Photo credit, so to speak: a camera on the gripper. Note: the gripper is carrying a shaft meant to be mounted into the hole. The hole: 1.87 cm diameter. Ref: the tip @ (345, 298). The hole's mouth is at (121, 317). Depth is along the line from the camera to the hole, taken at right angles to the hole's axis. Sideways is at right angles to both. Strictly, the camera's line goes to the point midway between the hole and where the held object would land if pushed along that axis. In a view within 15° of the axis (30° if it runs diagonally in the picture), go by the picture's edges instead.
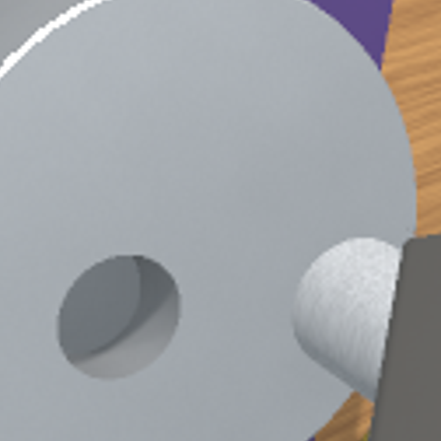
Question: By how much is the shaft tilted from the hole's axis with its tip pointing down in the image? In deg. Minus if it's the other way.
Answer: -5.0

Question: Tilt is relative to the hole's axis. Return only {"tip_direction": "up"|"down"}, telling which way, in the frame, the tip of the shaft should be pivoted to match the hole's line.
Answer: {"tip_direction": "down"}

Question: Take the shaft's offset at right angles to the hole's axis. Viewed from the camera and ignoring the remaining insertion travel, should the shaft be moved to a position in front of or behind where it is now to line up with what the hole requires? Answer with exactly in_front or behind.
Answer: in_front

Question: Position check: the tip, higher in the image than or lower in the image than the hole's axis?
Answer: higher

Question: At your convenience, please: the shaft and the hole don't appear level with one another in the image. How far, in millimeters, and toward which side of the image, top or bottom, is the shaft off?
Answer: Toward the top, 16.5 mm
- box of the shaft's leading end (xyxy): [298, 248, 389, 347]
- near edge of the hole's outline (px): (67, 292)
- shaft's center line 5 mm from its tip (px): (365, 311)
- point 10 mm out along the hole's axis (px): (157, 339)
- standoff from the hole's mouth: 29.3 mm
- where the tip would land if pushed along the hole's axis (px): (224, 243)
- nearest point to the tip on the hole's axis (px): (236, 386)
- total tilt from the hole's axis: 6.1°
